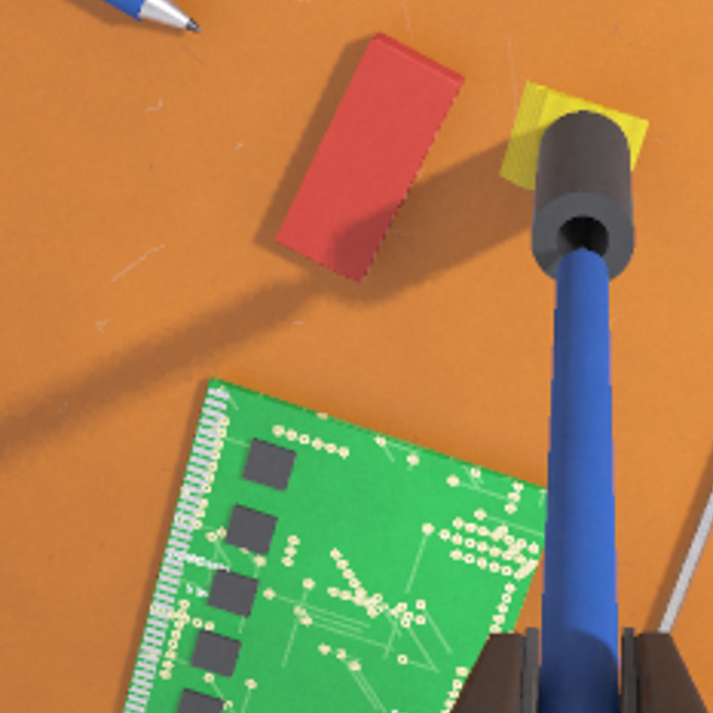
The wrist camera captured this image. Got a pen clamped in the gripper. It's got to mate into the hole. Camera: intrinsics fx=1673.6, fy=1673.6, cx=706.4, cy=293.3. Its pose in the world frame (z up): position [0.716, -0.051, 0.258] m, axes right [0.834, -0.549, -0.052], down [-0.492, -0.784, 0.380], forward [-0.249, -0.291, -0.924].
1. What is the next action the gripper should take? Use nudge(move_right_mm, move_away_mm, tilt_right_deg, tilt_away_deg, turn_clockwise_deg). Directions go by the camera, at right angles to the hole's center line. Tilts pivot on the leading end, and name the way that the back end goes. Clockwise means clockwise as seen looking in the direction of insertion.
nudge(0.0, -0.1, 0, 0, 0)
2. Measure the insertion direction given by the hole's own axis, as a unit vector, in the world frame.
[-0.07, 0.09, -0.99]
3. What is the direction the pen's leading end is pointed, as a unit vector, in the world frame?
[-0.08, 0.09, -0.99]
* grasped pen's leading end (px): (582, 248)
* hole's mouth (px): (582, 240)
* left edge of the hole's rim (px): (555, 240)
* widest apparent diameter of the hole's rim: 54 px
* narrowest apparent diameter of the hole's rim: 49 px
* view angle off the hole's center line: 23 deg
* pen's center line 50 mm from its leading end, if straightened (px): (579, 420)
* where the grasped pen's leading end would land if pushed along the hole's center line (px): (582, 241)
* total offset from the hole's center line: 0 mm
